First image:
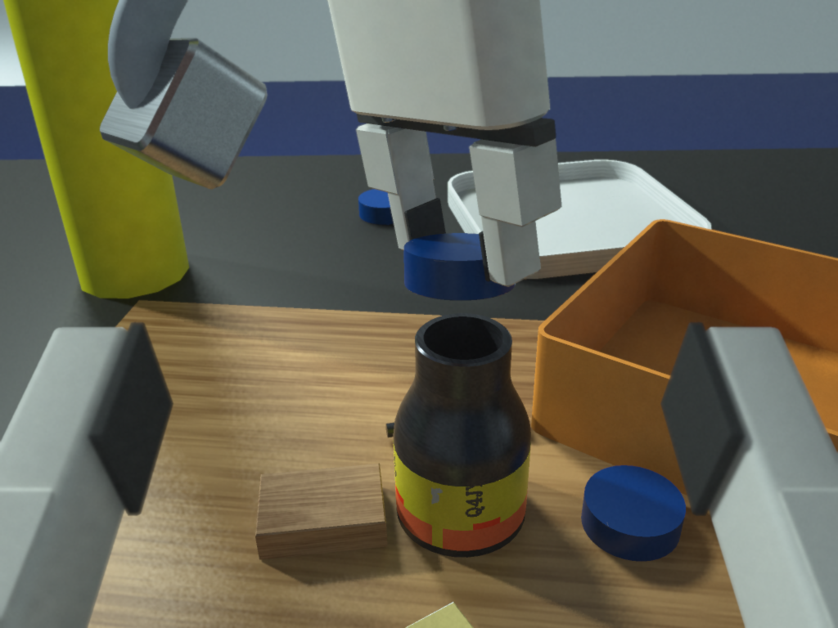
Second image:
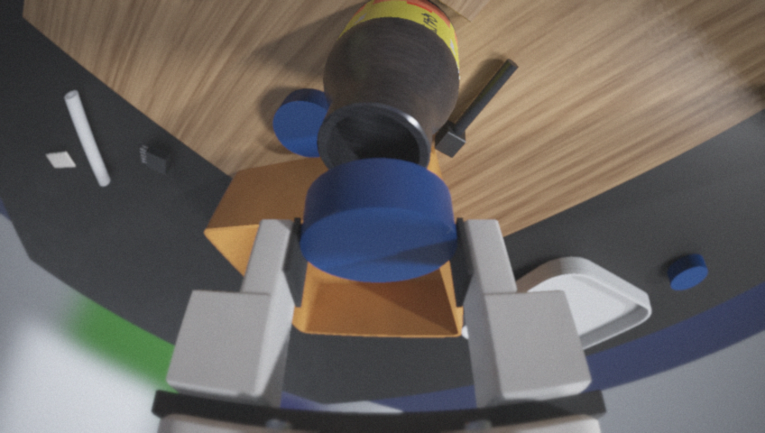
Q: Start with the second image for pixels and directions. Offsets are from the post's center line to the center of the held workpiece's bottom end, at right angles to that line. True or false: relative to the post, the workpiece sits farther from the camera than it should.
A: True
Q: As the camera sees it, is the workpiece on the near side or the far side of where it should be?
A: the far side
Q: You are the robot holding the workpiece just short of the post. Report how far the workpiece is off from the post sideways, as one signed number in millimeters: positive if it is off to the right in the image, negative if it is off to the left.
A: +5.2 mm
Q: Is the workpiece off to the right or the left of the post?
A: It's off to the right.
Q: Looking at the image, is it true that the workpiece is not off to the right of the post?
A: No
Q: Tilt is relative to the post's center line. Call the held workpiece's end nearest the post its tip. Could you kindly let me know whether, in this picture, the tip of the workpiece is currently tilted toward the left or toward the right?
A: The tip is tilted toward the left.
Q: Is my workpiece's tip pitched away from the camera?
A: No.
